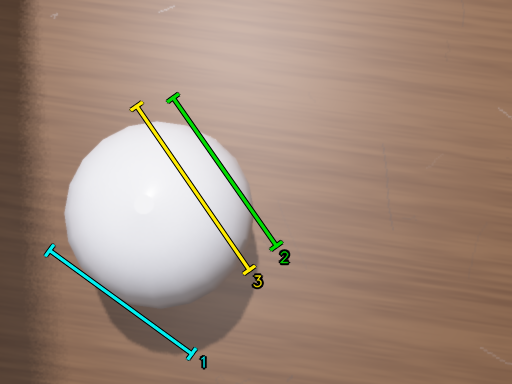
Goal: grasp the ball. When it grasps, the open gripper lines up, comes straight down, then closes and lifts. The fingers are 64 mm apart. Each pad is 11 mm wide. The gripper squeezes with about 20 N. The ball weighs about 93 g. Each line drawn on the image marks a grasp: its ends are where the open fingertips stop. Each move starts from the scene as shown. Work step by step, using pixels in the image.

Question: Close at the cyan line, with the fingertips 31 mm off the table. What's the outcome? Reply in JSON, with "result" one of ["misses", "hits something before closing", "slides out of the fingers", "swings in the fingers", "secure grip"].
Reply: Open fingertips: (49, 250) and (191, 353)
Way in: clear.
The fingers overlap it by 19 mm from their tips.
They meet a corner or a slope.
That's too steep for friction to hold.
Answer: {"result": "slides out of the fingers"}

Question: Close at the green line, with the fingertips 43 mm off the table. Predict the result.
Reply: Open fingertips: (173, 97) and (276, 245)
Way in: clear.
The fingers overlap it by 16 mm from their tips.
They meet a corner or a slope.
That's too steep for friction to hold.
Answer: It slips out as the fingers close.
